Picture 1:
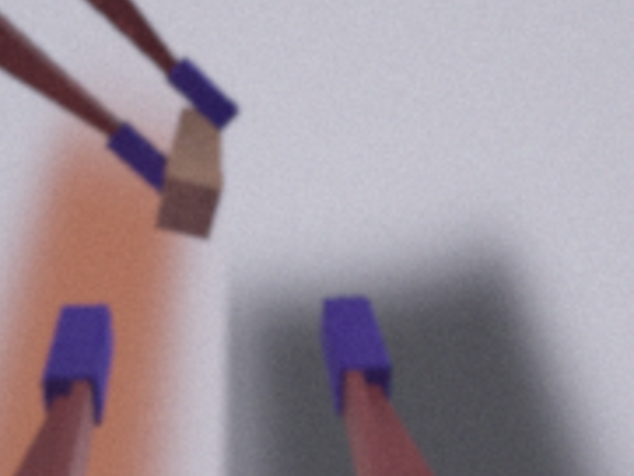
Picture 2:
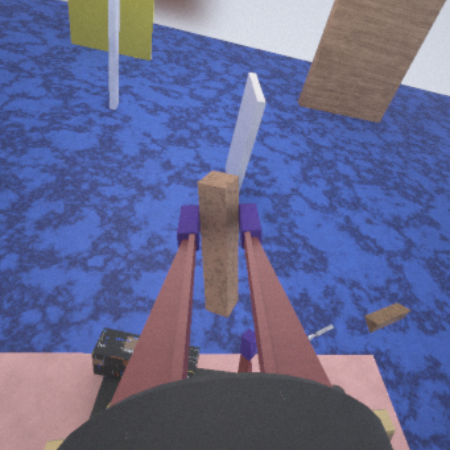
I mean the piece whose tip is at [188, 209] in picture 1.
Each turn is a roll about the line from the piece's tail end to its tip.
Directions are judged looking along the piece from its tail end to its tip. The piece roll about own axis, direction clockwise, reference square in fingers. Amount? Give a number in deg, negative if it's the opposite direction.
27.9
